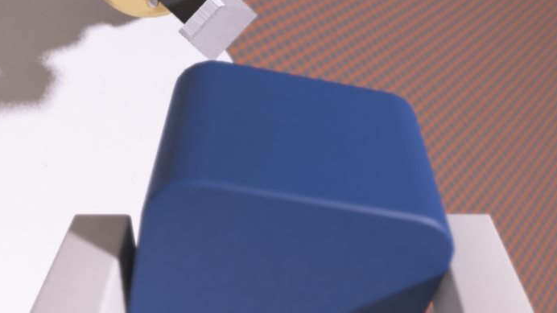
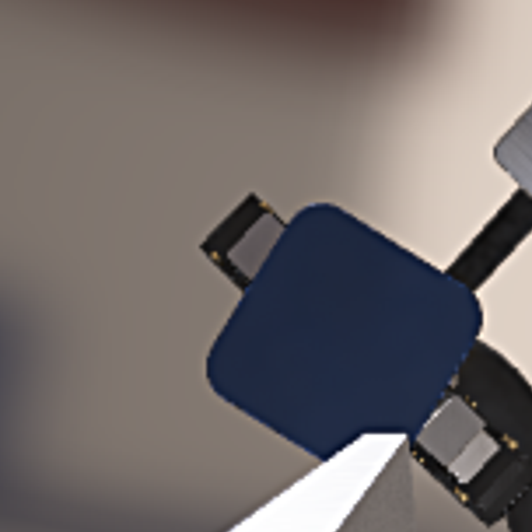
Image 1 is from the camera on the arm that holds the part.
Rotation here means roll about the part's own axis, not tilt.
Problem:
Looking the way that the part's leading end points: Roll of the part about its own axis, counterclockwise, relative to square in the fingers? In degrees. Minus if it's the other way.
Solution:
-12.2
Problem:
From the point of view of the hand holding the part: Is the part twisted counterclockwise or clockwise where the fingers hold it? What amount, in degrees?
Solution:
12.2° clockwise
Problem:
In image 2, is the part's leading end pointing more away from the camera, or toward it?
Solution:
toward
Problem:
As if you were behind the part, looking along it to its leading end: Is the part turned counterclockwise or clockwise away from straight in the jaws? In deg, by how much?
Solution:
12.2° clockwise
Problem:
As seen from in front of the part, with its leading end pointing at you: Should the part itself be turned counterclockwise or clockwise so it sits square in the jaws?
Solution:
clockwise
